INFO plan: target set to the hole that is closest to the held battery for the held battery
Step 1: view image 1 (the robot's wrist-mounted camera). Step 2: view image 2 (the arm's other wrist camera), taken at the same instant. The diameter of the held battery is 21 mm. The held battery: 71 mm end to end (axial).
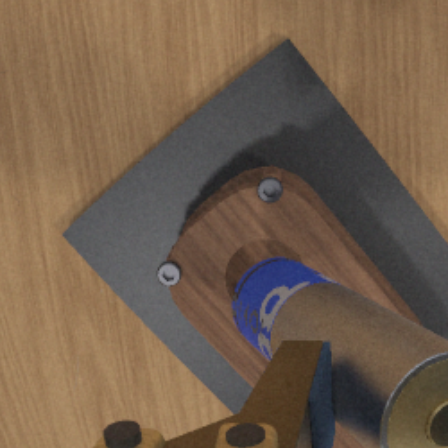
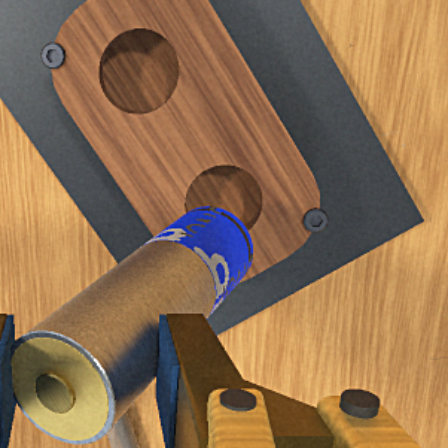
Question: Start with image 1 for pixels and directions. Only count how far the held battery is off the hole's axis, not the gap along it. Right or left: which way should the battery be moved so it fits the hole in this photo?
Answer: left
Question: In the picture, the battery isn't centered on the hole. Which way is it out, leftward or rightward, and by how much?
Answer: Rightward, 2.8 mm
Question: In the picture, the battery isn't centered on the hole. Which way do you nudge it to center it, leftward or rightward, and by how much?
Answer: Leftward, 2.8 mm
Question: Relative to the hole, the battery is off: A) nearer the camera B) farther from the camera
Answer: A
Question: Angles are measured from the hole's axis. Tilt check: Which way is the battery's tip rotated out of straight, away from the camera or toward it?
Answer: The tip is rotated 7° away from the camera.
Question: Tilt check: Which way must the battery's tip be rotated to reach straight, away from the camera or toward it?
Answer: The tip must be rotated 7° toward the camera.
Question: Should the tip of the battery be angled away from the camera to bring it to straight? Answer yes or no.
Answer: no
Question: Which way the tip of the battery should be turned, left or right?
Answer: It should be turned to the right.
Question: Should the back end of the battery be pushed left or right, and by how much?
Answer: Left, 20°
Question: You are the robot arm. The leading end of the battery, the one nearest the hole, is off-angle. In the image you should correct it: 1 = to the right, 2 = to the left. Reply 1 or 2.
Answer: 1
